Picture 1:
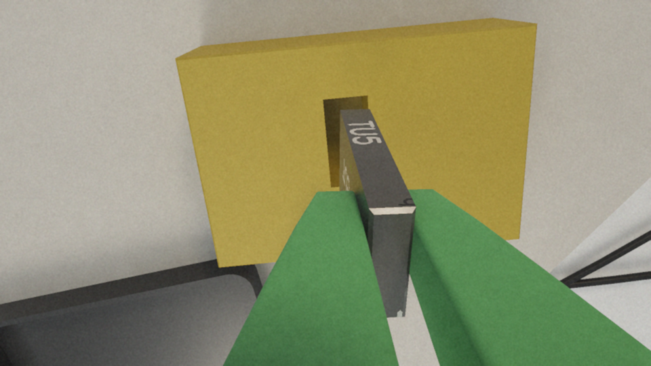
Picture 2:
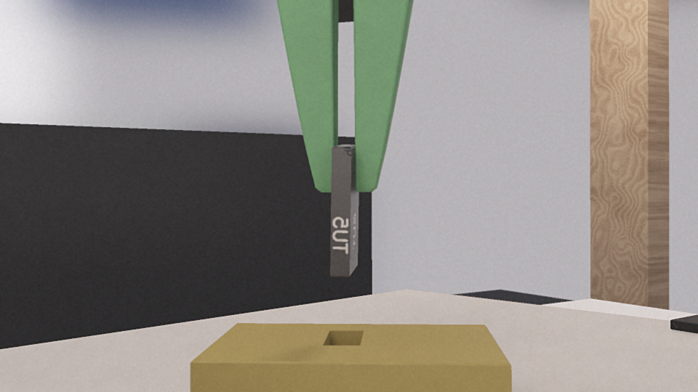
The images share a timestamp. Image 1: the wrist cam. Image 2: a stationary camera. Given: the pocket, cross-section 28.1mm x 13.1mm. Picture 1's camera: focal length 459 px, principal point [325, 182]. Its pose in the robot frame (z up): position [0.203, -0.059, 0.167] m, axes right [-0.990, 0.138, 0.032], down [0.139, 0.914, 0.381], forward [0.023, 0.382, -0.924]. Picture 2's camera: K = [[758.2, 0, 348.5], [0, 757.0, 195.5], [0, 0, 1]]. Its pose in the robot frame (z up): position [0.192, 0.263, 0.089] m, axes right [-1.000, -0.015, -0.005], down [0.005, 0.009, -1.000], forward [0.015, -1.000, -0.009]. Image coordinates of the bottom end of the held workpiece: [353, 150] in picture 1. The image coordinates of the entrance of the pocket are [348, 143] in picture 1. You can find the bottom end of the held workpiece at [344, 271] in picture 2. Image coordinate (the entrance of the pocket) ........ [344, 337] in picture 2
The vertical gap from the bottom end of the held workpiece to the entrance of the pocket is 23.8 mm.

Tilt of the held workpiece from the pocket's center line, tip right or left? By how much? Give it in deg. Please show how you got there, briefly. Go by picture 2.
Tip at [344, 271]
30 mm back along its center line: [345, 192]
If it were straight, that would be at [344, 192]
The difference has a component of 1.5 px right
At about 2.68 px/mm, that's 1.5 / 2.68 = 0.6 mm
Its rear end leans asin(0.6 / 30) = 1° that way, so its tip points left
Final answer: 1 deg left
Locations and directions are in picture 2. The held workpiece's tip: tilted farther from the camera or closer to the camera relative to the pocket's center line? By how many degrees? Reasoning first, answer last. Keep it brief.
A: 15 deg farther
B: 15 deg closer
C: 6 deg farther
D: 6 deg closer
If it were straight, the held workpiece would be seen about 84° from end-on
It's seen about 78° from end-on
Its rear end leans 84 - 78 = 6° closer to the camera, so its tip points farther from the camera
Final answer: C
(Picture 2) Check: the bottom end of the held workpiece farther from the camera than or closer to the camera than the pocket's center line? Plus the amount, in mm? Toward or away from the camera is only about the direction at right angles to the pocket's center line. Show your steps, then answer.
Picture 2: tip at [344, 271], pocket at [344, 337]
Picture 1: tip at [353, 150], pocket at [348, 143]
Let g be the gap along the axis, d the offset away from picture 2's camera, and s the offset to the right in picture 2
s ≈ 0.2 mm
In picture 2 it looks 24.4 mm out along the axis: 0.98 g + 0.19 d = 24.4
In picture 1 it looks 2.1 mm out along the axis: 0.31 g - 0.95 d + 0.1 s = 2.1
Solving: g = 23.8 mm, d = 5.6 mm
Final answer: 5.6 mm farther
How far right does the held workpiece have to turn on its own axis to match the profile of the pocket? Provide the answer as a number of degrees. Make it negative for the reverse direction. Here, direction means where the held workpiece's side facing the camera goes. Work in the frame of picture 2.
5
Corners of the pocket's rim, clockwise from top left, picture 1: [322, 99], [367, 95], [372, 183], [330, 187]
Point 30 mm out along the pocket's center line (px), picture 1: [358, 180]
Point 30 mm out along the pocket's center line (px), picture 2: [343, 256]
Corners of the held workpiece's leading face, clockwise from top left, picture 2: [341, 266], [355, 266], [348, 277], [332, 277]
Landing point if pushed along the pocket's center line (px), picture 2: [344, 334]
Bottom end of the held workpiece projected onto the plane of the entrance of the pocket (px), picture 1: [346, 125]
